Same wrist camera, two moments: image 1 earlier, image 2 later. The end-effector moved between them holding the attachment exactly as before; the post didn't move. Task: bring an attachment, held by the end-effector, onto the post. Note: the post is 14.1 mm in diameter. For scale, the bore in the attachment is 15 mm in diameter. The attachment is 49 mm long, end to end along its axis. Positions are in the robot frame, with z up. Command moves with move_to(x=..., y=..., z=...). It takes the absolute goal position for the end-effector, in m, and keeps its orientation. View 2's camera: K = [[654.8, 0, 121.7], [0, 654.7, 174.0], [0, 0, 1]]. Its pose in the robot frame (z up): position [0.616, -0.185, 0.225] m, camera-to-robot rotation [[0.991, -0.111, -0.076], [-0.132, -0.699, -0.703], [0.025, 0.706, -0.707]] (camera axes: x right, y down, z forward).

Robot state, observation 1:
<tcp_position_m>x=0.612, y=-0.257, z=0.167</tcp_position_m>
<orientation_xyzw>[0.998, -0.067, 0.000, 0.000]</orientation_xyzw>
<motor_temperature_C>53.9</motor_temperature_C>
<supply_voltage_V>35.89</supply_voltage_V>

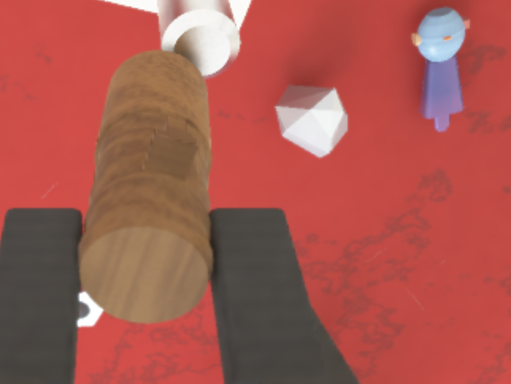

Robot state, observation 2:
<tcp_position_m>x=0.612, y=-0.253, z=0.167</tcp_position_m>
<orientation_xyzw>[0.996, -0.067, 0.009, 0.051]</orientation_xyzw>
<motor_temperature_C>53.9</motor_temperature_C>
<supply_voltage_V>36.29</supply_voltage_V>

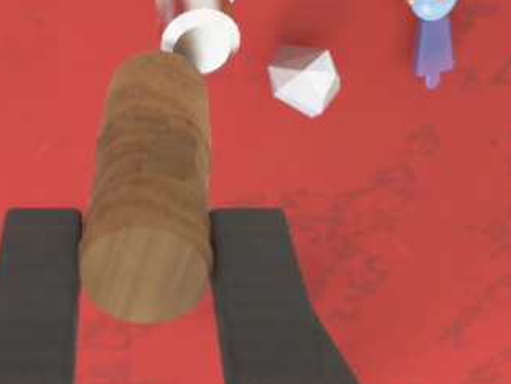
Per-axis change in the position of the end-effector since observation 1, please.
x=0.000, y=0.004, z=0.000
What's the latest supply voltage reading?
36.29 V
